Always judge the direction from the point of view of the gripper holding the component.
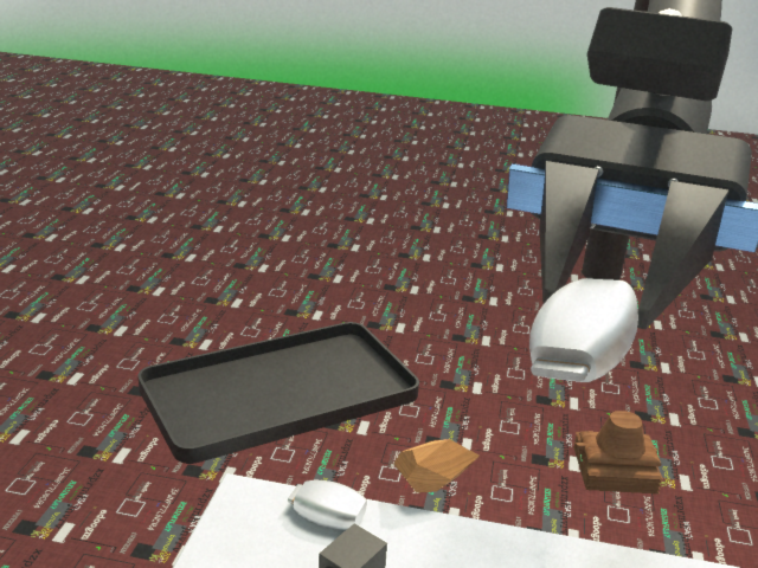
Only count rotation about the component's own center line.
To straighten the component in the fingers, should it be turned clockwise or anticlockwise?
Anticlockwise
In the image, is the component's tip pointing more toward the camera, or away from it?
Toward
